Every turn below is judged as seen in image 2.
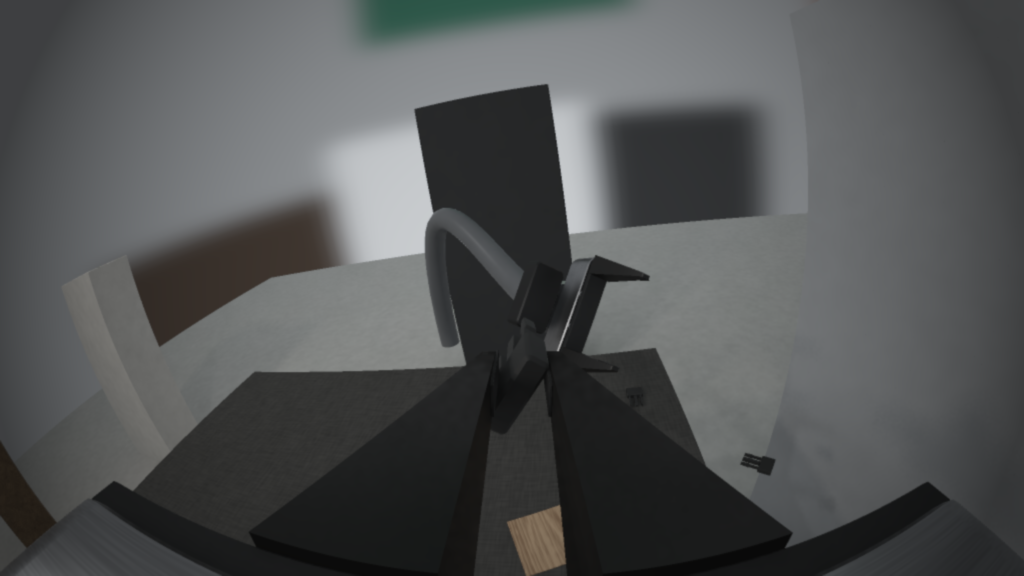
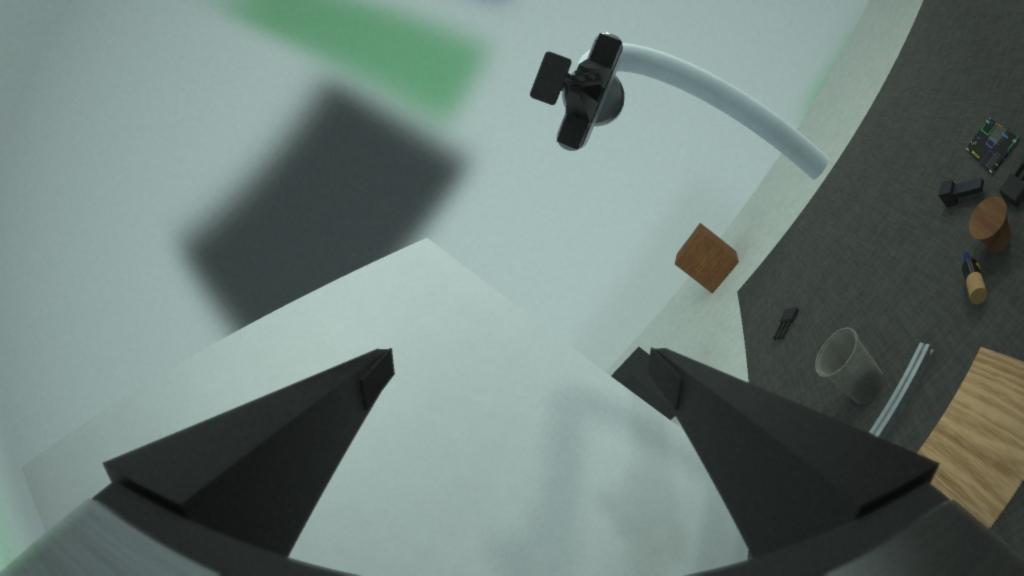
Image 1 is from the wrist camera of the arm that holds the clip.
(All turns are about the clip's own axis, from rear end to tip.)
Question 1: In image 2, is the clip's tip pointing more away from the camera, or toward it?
Toward
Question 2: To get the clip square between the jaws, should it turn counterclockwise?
No
